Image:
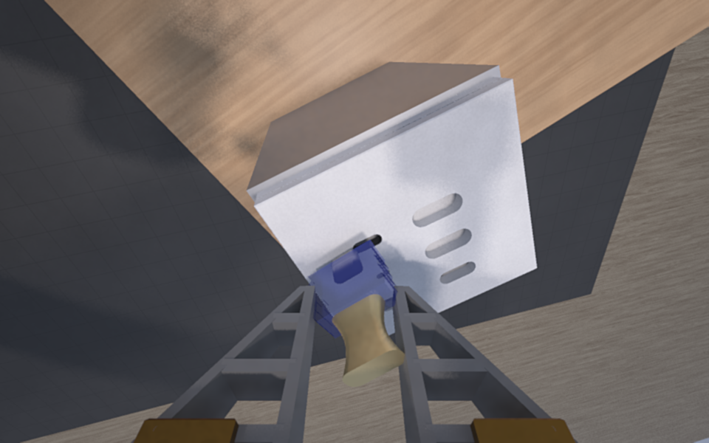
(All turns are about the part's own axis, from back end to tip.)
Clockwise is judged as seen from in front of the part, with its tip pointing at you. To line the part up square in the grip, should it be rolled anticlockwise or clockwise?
Anticlockwise
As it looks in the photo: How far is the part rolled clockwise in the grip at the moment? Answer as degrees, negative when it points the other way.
-30
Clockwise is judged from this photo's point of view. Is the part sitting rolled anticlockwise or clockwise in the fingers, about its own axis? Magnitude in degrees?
Anticlockwise, 30°
